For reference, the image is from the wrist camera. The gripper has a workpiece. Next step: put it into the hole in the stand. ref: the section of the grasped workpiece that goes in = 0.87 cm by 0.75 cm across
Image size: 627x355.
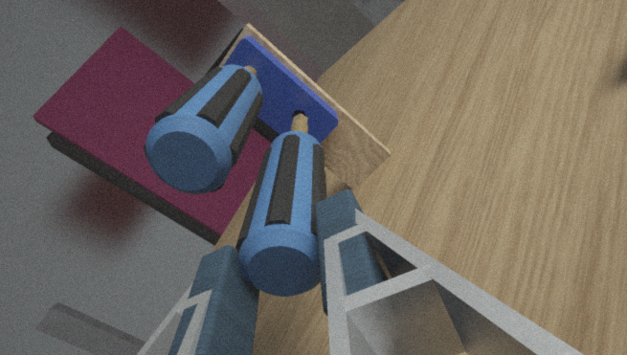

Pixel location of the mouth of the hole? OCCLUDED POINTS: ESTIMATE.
(299, 117)
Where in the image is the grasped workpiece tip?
(300, 121)
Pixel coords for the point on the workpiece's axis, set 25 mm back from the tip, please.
(298, 138)
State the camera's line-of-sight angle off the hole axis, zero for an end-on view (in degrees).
19°
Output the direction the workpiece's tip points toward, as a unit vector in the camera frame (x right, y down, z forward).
[0.03, -0.56, 0.83]
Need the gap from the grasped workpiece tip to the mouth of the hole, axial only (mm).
9.7 mm
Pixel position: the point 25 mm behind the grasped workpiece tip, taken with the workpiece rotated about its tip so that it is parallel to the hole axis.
(298, 138)
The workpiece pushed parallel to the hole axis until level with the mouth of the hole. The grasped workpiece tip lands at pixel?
(301, 115)
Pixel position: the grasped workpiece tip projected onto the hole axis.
(298, 122)
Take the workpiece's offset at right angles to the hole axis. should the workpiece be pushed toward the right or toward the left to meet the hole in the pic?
toward the left
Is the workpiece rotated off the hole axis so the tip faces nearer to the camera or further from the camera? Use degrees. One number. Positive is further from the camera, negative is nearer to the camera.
0
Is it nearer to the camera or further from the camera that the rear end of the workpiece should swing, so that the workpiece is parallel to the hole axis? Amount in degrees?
0°
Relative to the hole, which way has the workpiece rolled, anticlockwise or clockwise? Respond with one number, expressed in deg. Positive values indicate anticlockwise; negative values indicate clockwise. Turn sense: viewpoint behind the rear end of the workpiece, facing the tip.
-21
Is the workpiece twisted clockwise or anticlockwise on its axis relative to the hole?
clockwise
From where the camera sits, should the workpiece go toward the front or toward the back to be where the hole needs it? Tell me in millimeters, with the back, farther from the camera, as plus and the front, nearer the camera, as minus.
+1.2 mm
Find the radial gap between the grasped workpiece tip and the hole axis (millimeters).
1.7 mm
